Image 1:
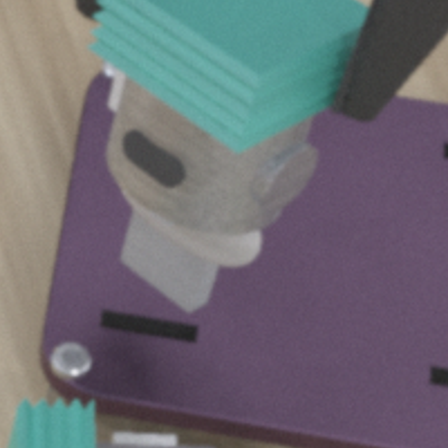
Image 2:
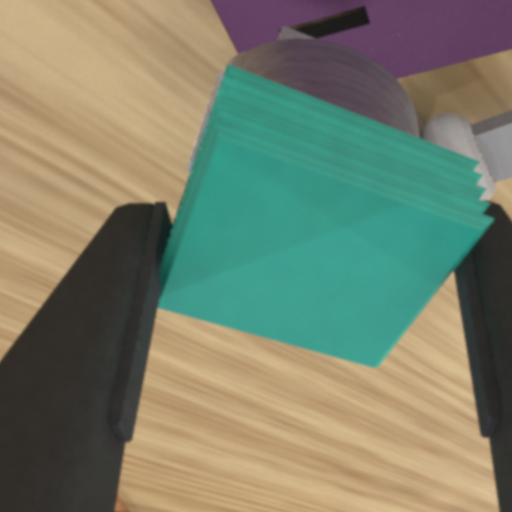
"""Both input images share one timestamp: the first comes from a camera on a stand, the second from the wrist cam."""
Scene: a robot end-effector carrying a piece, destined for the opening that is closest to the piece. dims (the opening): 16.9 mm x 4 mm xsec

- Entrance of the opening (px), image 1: [149, 326]
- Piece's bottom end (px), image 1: [162, 282]
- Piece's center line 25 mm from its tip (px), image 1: [197, 162]
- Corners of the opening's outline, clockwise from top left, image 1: [102, 309], [199, 325], [196, 343], [99, 327]
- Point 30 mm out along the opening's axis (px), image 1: [185, 211]
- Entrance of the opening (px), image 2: [324, 27]
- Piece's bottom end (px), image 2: [323, 52]
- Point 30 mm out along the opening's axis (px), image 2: [327, 139]
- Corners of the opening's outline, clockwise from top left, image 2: [278, 30], [365, 5], [370, 23], [285, 47]
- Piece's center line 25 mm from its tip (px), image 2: [318, 129]
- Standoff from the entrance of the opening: 10 mm
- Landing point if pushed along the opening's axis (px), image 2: [322, 19]
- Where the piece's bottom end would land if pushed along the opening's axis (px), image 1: [151, 318]

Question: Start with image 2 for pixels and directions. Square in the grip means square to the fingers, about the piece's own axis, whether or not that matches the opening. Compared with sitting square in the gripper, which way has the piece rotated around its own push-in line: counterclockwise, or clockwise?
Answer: It has rotated clockwise, by 23.1 degrees.

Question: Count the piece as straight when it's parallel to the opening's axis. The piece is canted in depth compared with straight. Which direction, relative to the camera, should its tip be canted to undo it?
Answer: Toward the camera

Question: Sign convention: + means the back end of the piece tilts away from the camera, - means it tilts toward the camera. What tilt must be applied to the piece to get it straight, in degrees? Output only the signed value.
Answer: +10.6

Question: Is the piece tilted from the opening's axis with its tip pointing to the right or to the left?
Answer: Right

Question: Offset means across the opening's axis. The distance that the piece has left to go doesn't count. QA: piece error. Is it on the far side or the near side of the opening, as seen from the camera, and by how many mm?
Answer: Near side, 2 mm

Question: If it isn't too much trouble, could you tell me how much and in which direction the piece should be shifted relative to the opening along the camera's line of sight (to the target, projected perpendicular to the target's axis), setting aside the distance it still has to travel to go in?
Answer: 2 mm away from the camera

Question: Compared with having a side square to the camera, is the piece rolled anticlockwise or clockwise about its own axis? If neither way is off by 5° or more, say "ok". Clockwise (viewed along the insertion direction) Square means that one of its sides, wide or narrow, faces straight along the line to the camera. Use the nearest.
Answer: Clockwise

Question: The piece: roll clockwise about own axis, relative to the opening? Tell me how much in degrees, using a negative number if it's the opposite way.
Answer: 40.2

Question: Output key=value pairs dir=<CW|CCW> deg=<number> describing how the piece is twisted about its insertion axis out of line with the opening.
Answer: dir=CW deg=40.2
